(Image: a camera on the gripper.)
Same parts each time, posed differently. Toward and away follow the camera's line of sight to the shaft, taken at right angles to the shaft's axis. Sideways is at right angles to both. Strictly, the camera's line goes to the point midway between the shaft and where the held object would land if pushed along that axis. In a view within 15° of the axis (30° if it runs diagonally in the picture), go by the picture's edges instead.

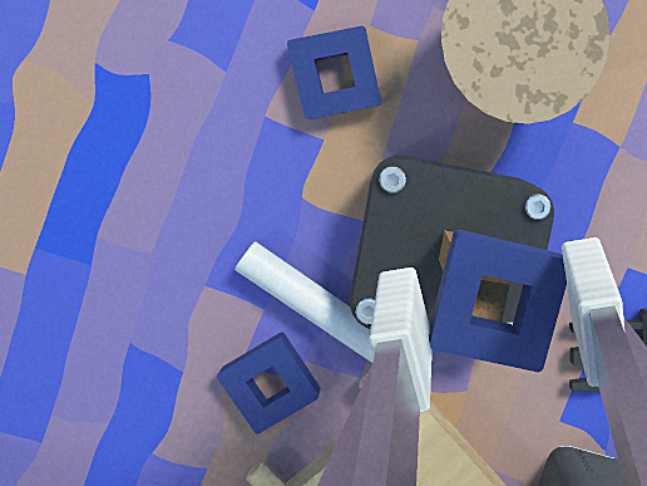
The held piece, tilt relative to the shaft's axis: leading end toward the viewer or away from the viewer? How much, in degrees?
0°
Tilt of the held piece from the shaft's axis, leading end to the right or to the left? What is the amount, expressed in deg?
0°
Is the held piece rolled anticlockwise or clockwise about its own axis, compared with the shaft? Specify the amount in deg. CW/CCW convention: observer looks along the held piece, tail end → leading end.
clockwise, 3°
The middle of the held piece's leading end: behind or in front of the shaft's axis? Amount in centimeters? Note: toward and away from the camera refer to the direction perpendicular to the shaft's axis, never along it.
in front, 0.03 cm
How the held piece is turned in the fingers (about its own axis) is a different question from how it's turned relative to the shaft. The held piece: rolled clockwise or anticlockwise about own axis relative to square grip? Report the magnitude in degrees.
clockwise, 24°
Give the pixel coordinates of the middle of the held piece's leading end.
[495, 296]
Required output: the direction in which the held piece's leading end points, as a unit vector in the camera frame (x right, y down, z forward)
[-0.10, -0.17, 0.98]

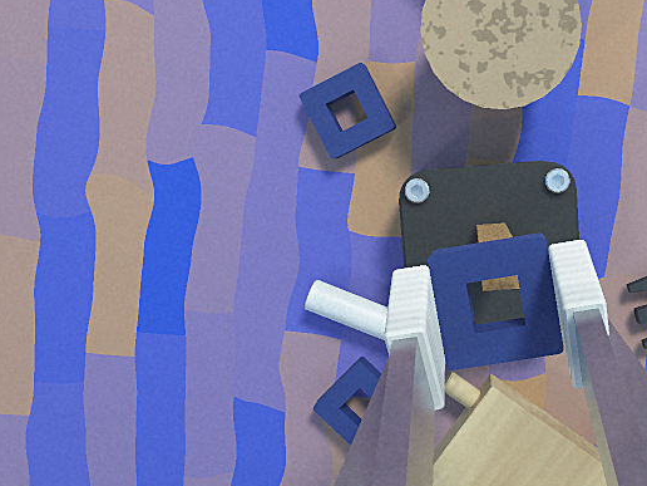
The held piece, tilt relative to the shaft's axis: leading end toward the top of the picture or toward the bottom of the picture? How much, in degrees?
0°
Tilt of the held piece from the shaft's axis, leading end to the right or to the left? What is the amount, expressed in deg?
right, 3°
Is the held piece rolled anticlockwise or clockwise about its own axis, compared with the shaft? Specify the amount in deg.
anticlockwise, 6°
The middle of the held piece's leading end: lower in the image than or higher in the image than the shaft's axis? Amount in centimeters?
lower, 0.32 cm
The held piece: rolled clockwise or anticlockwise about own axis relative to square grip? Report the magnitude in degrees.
0°
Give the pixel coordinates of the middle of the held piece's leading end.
[496, 297]
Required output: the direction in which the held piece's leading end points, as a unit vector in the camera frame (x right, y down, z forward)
[0.05, -0.12, 0.99]

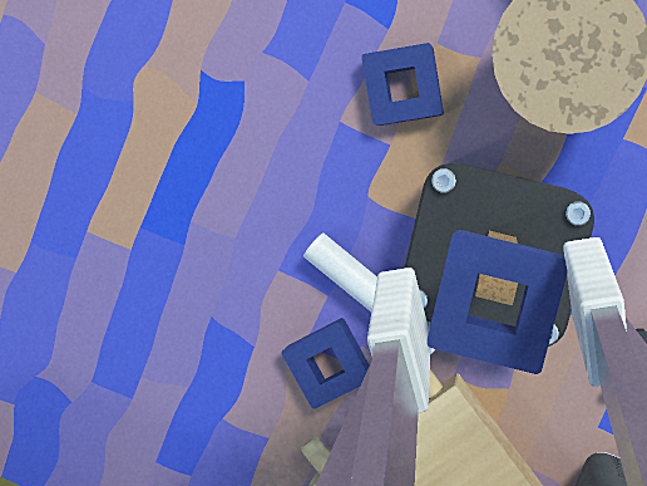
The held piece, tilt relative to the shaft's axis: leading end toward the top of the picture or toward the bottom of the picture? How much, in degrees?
0°
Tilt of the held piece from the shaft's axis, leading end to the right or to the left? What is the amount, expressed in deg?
0°
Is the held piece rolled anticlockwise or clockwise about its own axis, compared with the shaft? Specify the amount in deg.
0°
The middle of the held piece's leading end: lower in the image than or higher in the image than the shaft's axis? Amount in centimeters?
higher, 0.01 cm
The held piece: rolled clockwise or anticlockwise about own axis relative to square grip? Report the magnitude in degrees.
clockwise, 23°
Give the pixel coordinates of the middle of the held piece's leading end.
[497, 296]
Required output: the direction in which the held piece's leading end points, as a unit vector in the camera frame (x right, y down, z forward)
[0.05, -0.12, 0.99]

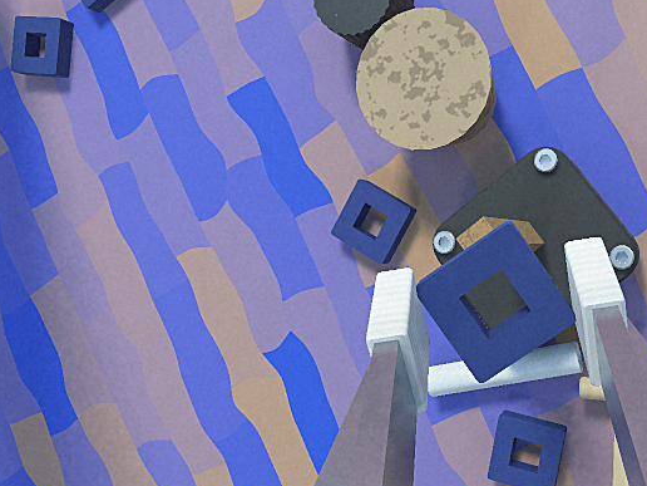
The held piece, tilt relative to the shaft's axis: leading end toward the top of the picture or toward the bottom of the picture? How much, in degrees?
up, 7°
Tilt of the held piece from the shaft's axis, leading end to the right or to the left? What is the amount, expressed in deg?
left, 12°
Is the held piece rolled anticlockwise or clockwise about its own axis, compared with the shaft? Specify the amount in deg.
clockwise, 4°
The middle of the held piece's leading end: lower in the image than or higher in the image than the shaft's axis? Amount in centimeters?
lower, 1.02 cm
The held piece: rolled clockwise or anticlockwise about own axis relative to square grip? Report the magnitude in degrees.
anticlockwise, 25°
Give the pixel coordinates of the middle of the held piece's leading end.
[495, 297]
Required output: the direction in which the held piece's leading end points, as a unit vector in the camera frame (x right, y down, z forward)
[0.05, -0.12, 0.99]

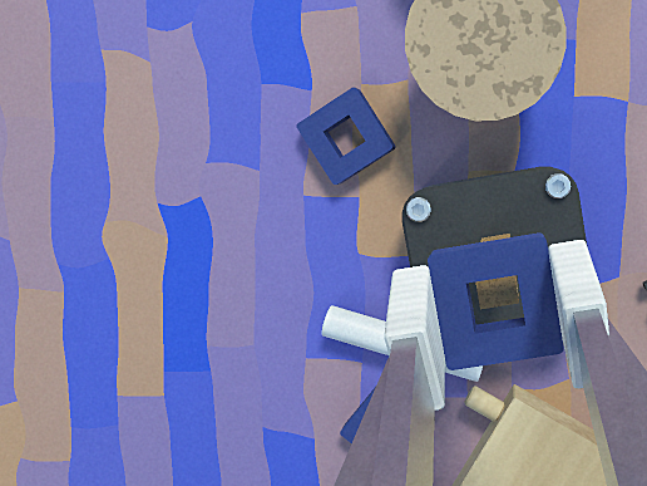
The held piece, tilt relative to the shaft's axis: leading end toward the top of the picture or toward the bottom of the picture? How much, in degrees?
0°
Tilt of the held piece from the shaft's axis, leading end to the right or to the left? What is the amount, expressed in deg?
0°
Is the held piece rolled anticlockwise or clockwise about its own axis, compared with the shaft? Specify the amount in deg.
0°
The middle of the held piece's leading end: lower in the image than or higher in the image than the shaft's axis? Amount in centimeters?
0.00 cm
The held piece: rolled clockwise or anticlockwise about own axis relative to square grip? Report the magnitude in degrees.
0°
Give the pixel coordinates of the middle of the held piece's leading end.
[496, 297]
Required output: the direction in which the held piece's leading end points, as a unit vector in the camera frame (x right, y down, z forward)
[0.05, -0.12, 0.99]

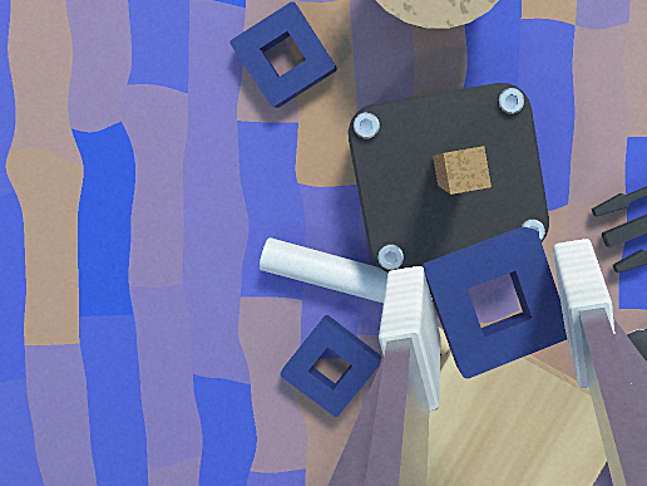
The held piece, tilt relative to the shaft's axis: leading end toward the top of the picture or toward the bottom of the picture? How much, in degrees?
down, 1°
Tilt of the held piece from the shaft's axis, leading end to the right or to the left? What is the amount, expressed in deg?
left, 5°
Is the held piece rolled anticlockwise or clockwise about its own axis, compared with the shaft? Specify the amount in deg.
anticlockwise, 10°
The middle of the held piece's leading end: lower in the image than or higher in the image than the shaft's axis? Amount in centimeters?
lower, 2.37 cm
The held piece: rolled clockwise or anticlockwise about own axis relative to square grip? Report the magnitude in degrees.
anticlockwise, 10°
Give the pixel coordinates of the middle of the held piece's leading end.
[492, 297]
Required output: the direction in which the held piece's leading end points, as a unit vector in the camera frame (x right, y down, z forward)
[-0.17, -0.08, 0.98]

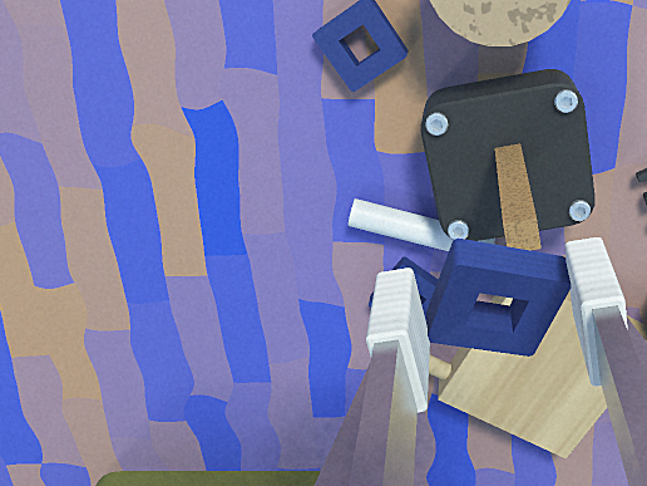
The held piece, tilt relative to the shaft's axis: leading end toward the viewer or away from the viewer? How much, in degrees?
toward, 19°
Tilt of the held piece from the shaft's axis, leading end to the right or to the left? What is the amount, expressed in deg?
0°
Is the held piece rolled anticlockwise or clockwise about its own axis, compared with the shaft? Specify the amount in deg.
clockwise, 26°
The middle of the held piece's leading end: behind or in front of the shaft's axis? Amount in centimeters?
in front, 0.75 cm
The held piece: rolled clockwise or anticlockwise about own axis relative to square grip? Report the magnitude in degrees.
clockwise, 25°
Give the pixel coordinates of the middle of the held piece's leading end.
[493, 286]
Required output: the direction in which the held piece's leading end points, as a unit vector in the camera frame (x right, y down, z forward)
[-0.04, -0.69, 0.72]

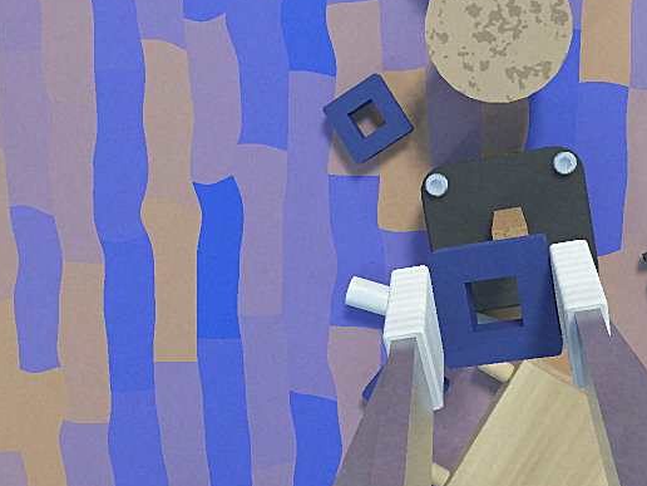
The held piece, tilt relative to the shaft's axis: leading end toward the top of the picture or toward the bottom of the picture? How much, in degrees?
0°
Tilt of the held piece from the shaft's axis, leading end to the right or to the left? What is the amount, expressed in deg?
right, 6°
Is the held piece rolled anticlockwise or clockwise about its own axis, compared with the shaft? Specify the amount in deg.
0°
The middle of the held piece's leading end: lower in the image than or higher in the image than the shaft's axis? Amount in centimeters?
lower, 0.59 cm
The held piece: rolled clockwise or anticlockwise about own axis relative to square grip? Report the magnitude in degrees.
0°
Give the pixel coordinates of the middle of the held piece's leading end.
[498, 297]
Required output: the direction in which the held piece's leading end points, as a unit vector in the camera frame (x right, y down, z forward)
[0.15, -0.12, 0.98]
